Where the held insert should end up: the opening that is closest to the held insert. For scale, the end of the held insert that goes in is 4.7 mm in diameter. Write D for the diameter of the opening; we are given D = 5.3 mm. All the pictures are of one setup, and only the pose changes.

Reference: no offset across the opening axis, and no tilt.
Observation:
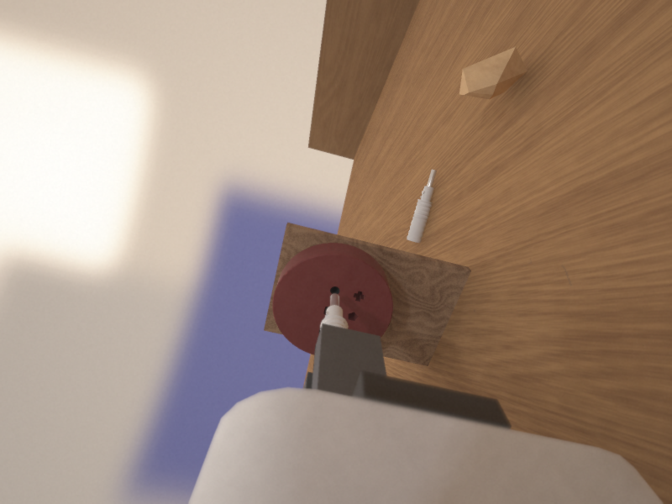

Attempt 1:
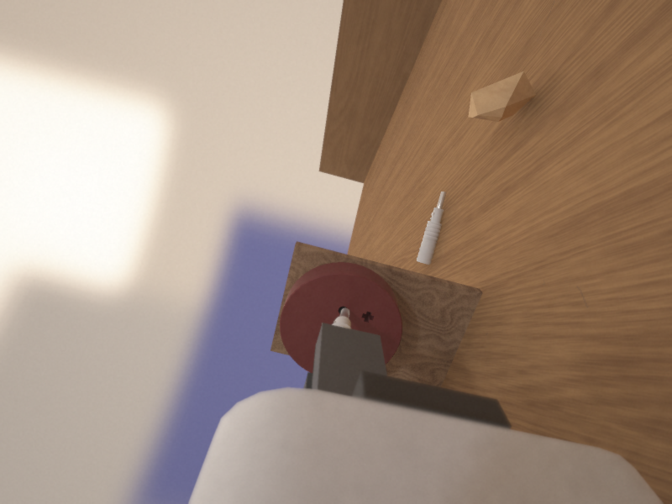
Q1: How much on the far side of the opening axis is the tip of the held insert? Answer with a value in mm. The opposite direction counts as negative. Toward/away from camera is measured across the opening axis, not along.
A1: 0.2
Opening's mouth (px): (343, 310)
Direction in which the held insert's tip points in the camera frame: [0.12, -0.23, 0.96]
